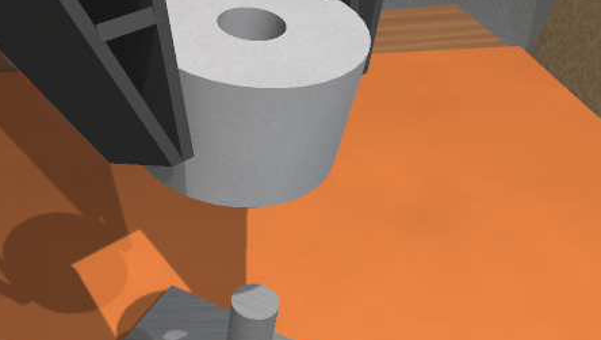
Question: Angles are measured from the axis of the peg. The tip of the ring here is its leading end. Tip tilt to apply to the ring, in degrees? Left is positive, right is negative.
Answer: -3°
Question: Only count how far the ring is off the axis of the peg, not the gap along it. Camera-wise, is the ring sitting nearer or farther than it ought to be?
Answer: farther
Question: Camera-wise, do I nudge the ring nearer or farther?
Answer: nearer
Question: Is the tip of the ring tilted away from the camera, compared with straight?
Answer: Yes
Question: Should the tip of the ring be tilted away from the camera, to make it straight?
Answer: No
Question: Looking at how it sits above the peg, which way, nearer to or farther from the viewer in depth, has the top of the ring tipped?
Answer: Toward the viewer
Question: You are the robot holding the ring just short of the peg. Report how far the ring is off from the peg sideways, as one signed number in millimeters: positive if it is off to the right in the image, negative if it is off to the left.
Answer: -7 mm
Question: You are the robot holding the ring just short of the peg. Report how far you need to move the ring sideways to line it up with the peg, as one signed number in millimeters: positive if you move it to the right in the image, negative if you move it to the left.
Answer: +7 mm
